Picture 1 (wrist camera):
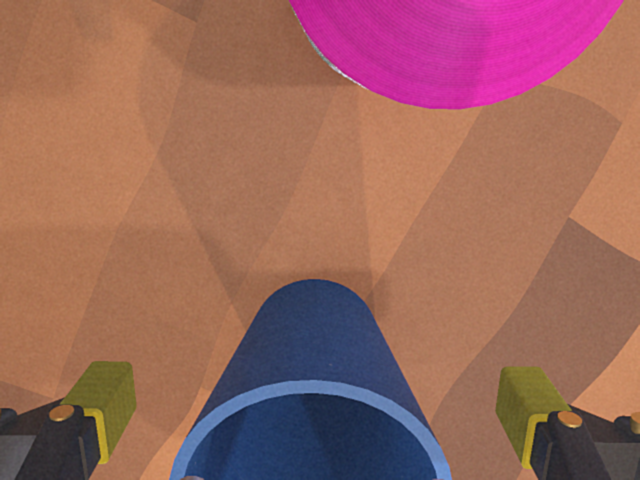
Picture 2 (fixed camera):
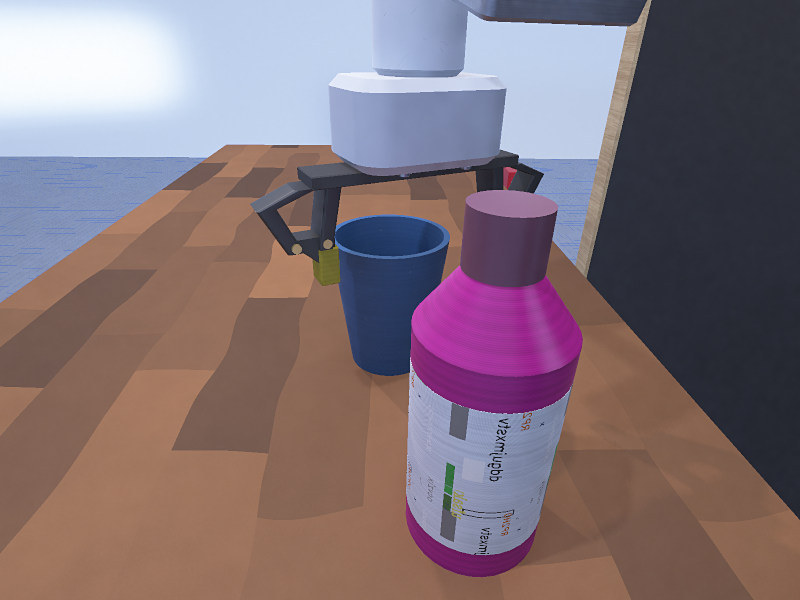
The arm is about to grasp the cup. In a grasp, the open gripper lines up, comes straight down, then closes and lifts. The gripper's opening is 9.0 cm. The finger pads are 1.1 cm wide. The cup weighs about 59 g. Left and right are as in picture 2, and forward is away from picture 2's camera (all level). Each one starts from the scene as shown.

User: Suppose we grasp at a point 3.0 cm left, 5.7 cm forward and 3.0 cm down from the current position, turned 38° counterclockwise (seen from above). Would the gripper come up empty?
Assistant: Yes

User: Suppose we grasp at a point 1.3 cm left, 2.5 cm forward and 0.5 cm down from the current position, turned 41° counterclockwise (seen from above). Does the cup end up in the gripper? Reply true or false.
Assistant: true

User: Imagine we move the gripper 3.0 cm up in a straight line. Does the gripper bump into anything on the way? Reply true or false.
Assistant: false

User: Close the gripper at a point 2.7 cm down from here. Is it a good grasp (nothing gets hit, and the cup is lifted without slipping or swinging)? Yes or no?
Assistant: No

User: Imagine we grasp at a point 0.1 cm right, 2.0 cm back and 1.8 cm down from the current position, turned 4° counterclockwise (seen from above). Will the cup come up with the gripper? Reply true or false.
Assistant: false

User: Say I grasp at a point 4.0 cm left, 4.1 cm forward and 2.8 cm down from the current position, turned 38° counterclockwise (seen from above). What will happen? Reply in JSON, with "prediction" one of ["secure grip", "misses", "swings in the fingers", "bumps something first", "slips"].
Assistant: {"prediction": "slips"}

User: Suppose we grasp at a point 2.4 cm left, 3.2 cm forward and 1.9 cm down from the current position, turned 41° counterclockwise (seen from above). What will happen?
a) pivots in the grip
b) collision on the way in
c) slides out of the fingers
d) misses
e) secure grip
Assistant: e

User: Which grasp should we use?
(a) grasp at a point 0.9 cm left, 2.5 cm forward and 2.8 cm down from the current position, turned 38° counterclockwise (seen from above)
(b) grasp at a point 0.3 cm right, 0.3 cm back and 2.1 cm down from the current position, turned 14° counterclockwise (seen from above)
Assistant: (a)

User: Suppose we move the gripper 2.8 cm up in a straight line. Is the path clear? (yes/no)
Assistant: yes
